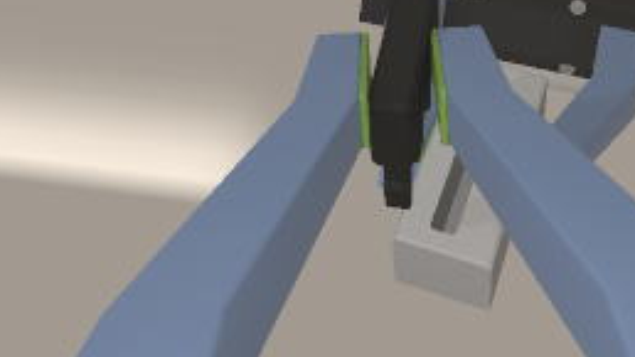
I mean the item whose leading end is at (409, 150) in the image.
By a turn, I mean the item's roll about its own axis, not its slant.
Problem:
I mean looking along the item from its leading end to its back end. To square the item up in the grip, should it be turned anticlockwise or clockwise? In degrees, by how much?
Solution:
clockwise, 12 deg
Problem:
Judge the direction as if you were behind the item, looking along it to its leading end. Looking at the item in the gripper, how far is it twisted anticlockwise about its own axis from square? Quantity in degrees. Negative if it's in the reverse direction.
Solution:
-12
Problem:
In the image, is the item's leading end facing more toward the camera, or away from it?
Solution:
away
